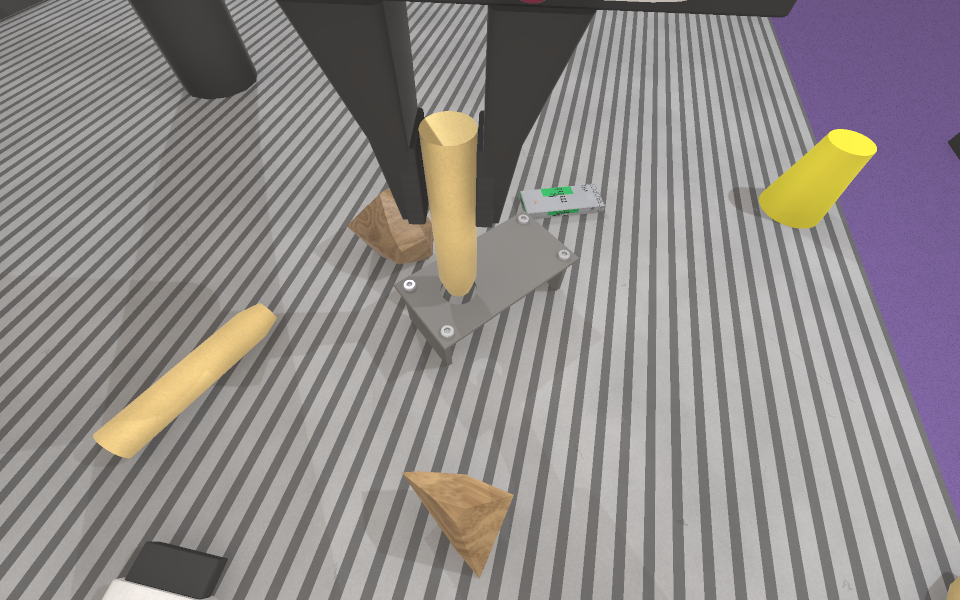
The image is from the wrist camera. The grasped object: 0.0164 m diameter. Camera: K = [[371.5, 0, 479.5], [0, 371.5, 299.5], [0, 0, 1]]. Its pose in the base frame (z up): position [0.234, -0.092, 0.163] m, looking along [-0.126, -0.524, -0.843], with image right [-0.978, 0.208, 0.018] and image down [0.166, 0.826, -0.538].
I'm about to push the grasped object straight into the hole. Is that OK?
Yes. It's lined up and straight, so guide it straight in.
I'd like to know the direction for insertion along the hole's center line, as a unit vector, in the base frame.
[0.00, 0.00, -1.00]
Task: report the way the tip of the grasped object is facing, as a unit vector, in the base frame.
[-0.01, 0.00, -1.00]
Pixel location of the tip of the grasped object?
[458, 286]
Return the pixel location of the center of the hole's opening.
[458, 289]
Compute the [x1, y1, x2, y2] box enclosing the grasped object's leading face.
[446, 276, 470, 296]
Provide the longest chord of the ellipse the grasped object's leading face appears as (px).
24
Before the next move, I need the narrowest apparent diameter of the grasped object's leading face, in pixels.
20
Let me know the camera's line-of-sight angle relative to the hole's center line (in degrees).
34
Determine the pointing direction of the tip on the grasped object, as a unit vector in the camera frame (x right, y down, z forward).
[-0.01, 0.54, 0.84]
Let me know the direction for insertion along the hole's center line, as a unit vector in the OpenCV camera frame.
[-0.02, 0.54, 0.84]
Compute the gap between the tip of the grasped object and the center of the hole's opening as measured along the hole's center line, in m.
0.002
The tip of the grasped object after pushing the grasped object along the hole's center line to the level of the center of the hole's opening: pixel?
[458, 289]
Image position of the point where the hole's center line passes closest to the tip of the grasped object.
[458, 286]
